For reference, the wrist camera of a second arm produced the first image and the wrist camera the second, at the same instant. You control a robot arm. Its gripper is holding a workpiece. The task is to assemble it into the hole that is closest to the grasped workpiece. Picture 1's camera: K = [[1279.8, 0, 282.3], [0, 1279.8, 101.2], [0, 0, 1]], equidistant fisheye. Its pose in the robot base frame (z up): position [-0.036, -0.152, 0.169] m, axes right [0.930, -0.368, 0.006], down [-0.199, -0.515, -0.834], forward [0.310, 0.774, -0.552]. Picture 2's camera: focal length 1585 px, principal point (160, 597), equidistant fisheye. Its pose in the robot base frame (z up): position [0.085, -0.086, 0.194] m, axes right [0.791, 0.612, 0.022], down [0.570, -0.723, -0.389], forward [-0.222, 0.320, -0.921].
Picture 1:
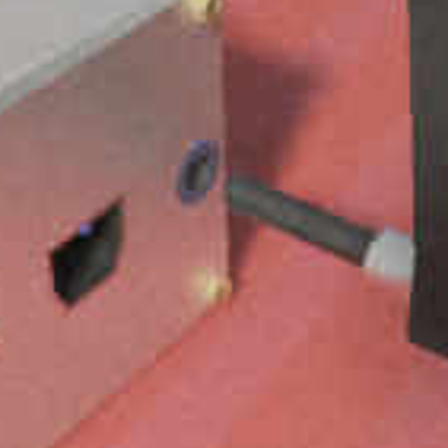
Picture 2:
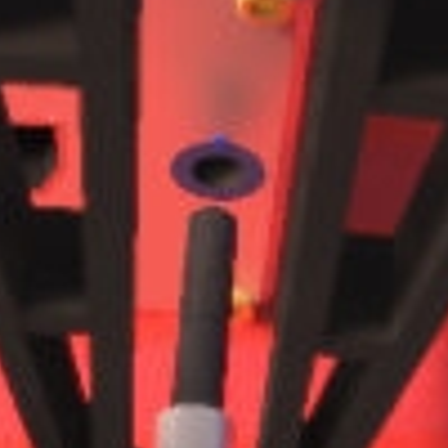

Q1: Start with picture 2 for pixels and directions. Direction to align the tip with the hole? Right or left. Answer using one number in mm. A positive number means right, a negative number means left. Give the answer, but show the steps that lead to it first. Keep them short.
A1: Tip at (213, 216), hole at (218, 171)
Gap along the axis ≈ 7.2 mm
Pushed straight in, it lands at (217, 171)
Its miss has a component of 0.7 px left
Scale that way ≈ 7.93 px/mm
Offset = 0.7 / 7.93 = 0.1 mm
=> 0.1
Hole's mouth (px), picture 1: (198, 173)
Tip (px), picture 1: (231, 188)
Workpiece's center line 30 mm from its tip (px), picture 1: (379, 254)
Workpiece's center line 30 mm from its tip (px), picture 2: (195, 426)
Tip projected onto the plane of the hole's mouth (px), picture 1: (198, 173)
